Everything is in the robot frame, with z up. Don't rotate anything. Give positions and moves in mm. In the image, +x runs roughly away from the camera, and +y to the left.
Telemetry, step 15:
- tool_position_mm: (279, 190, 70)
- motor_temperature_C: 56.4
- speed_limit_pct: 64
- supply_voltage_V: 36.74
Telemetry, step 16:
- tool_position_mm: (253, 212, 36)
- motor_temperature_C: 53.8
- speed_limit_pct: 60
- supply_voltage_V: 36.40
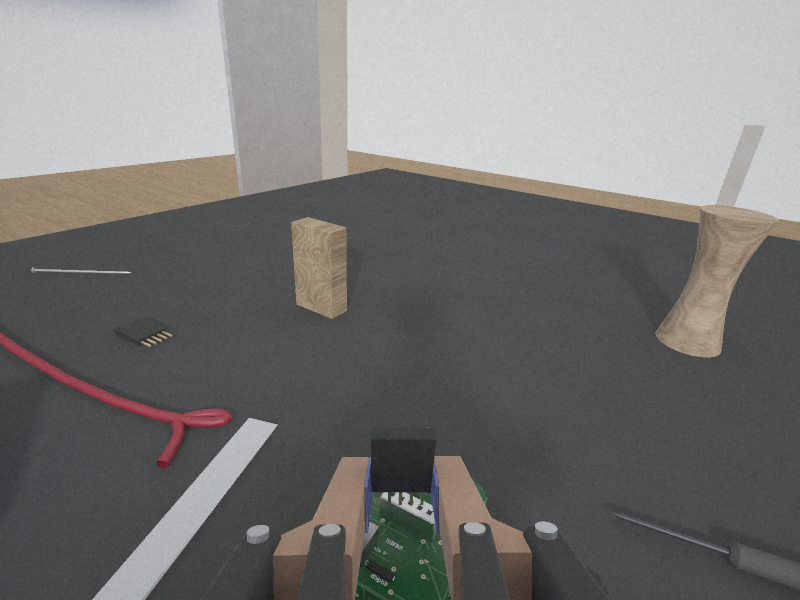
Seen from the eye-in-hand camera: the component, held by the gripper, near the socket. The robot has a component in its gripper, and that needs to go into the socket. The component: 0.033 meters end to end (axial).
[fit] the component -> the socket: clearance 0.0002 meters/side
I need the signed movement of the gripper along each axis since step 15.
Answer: (-26, 22, -34)
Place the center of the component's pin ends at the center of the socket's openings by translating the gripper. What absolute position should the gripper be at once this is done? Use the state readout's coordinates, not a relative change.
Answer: (257, 209, 33)
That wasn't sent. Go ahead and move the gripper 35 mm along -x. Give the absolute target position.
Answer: (218, 212, 36)
